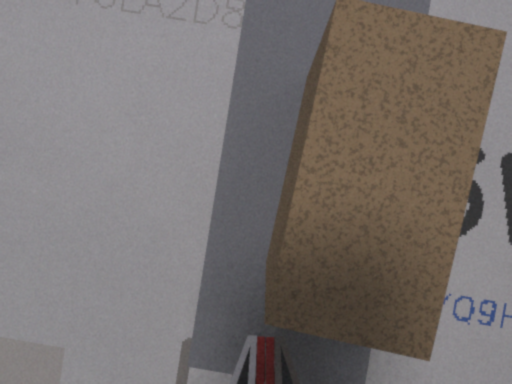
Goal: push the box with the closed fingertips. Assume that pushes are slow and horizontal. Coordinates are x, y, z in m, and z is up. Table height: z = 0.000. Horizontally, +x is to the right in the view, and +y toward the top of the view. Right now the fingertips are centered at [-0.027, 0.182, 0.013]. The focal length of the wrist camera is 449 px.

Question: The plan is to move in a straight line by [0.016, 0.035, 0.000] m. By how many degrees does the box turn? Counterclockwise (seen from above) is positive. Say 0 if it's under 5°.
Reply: 0
